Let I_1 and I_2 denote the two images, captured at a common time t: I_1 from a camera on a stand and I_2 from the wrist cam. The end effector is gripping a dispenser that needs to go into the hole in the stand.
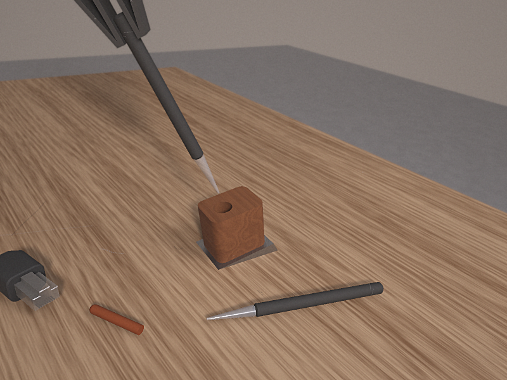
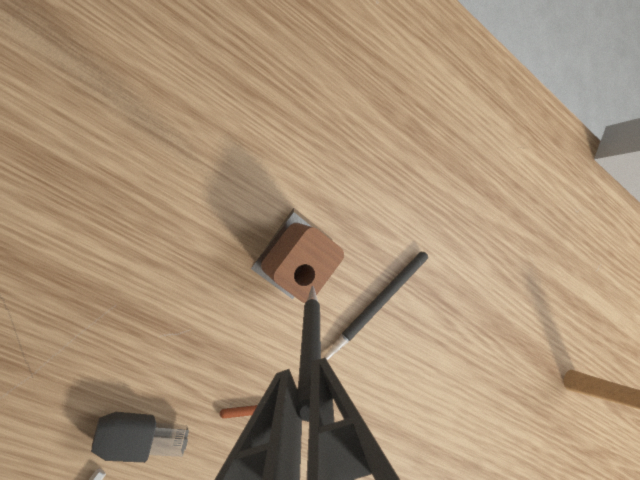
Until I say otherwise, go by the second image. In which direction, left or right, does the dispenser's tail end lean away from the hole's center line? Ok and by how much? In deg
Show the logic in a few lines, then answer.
Leading end at (312, 286)
50 mm back along its center line: (311, 336)
If it were straight, that would be at (359, 319)
The difference has a component of 45.6 px left
At about 2.88 px/mm, that's 45.6 / 2.88 = 15.8 mm
Its tail end leans asin(15.8 / 50) = 18° that way, so its leading end points right
Final answer: Left, 18 deg
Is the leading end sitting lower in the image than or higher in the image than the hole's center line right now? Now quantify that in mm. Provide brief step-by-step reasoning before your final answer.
Leading end at (312, 286), hole at (304, 275)
Gap along the axis ≈ 11.2 mm
Pushed straight in, it lands at (305, 281)
Its miss has a component of 6.5 px down in the image
Scale that way ≈ 2.16 px/mm
Offset = 6.5 / 2.16 = 3.0 mm
Final answer: Lower, 3.0 mm
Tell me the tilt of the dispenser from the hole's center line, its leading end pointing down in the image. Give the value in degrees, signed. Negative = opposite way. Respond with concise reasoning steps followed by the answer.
Leading end at (312, 286)
50 mm back along its center line: (311, 336)
If it were straight, that would be at (359, 319)
The difference has a component of 14.4 px down in the image
At about 2.97 px/mm, that's 14.4 / 2.97 = 4.8 mm
Its tail end leans asin(4.8 / 50) = 6° that way, so its leading end points up in the image
Final answer: -6
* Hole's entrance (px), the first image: (222, 207)
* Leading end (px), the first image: (218, 192)
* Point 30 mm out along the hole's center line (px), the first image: (216, 157)
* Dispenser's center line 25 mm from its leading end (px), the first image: (196, 152)
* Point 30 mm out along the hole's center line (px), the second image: (326, 289)
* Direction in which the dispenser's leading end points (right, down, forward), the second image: [-0.01, -0.22, 0.98]
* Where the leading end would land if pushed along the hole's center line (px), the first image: (220, 210)
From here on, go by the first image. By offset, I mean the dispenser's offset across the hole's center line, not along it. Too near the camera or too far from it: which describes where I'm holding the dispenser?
Too near the camera.
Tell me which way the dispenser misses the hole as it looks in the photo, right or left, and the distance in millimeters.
Left, 1.2 millimeters
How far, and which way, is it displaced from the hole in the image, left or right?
1.2 mm left
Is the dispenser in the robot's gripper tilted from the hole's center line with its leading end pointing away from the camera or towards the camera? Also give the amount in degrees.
Towards, 3 deg
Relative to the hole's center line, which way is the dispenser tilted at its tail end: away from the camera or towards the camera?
Away
